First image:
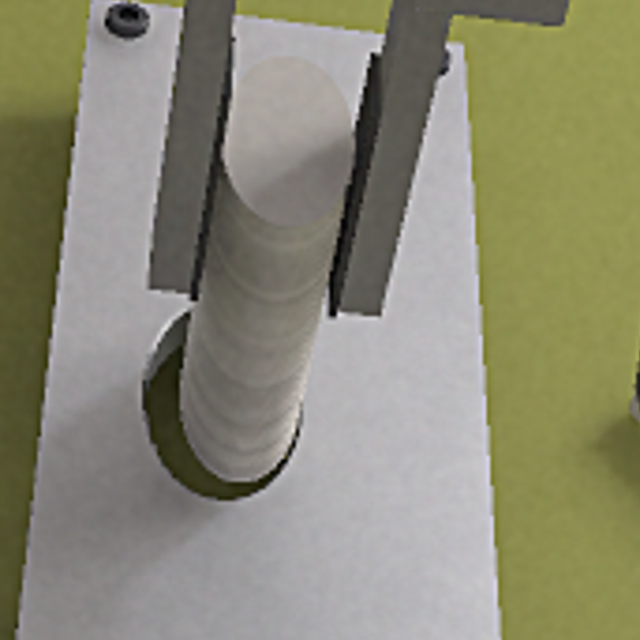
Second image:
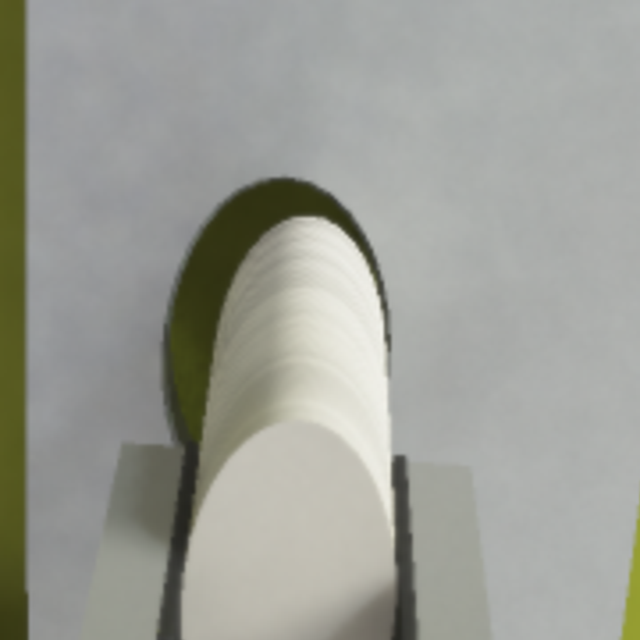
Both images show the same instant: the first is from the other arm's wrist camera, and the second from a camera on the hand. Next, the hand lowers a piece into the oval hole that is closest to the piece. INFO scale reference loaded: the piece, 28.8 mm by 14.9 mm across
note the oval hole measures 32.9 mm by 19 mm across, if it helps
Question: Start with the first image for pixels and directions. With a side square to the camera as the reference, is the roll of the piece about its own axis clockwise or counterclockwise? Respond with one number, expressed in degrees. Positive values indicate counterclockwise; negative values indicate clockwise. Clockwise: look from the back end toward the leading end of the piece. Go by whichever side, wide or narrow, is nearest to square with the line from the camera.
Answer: 6
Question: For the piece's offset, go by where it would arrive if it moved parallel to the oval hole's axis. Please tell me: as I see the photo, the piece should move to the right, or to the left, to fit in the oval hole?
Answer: To the left
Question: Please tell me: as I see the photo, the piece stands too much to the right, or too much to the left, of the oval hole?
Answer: Too much to the right
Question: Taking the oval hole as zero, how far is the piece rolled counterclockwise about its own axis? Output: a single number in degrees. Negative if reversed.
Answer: -1
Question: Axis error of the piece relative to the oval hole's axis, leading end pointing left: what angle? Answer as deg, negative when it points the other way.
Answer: -1
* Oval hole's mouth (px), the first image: (222, 394)
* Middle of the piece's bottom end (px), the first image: (240, 393)
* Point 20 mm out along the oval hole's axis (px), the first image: (246, 279)
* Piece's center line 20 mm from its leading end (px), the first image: (262, 277)
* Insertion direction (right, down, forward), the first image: [-0.11, 0.71, 0.69]
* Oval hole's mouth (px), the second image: (275, 362)
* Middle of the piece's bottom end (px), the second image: (298, 373)
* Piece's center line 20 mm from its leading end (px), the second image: (293, 473)
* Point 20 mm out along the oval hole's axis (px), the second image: (273, 461)
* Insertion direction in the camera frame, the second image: [0.04, -0.44, 0.90]
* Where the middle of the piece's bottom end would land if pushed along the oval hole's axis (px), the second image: (298, 368)
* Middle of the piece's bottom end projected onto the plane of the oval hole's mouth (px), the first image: (238, 399)
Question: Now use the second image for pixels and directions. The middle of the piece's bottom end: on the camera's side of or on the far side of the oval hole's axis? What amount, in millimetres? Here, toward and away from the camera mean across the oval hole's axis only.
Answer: 1 mm to the far side
